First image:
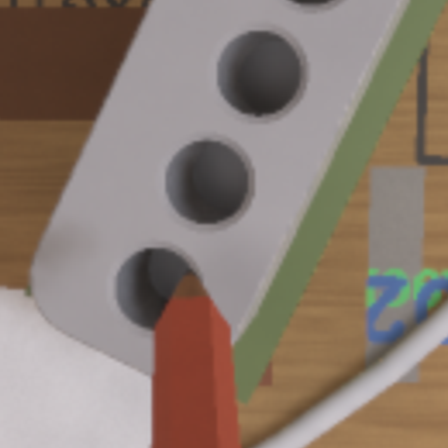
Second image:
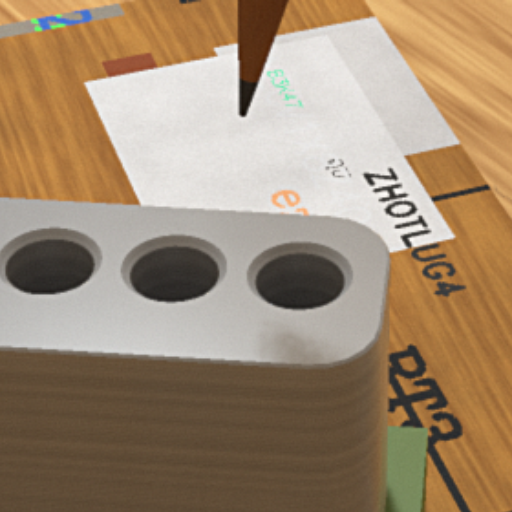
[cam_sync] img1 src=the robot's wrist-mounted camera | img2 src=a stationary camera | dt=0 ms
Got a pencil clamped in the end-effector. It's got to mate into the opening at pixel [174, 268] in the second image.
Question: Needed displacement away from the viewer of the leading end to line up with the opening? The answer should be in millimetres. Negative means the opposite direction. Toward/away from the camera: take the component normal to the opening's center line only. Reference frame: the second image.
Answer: -3
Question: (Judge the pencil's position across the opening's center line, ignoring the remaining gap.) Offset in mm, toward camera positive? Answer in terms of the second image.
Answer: -3 mm
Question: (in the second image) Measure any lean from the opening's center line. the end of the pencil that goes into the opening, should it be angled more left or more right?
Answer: right
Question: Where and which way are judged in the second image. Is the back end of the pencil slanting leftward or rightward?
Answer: It slants rightward.
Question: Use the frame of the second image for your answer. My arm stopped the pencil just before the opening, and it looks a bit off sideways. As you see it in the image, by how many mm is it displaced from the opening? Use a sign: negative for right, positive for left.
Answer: -12 mm
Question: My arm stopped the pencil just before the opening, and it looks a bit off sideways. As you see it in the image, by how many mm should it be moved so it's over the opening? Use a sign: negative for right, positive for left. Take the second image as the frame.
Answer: +12 mm
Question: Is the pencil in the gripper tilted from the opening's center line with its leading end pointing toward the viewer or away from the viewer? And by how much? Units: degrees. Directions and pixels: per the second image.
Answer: 11° toward
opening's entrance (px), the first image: (205, 182)
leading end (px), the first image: (190, 271)
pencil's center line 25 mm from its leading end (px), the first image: (192, 332)
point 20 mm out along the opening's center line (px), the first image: (191, 187)
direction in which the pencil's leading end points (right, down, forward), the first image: [0.00, -0.37, 0.93]
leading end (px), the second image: (242, 115)
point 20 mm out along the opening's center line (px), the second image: (164, 160)
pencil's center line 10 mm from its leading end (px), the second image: (253, 50)
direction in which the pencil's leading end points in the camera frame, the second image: [-0.20, 0.81, 0.55]
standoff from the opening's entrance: 25 mm
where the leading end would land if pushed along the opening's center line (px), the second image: (249, 249)
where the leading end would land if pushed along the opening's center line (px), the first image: (207, 258)
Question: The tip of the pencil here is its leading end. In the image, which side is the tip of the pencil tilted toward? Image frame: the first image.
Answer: Left
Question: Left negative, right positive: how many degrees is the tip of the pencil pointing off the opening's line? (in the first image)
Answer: -7°
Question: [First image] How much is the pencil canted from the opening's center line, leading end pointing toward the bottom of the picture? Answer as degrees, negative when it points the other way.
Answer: -15
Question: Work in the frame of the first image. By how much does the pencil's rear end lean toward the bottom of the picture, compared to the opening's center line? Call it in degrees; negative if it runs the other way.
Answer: 15
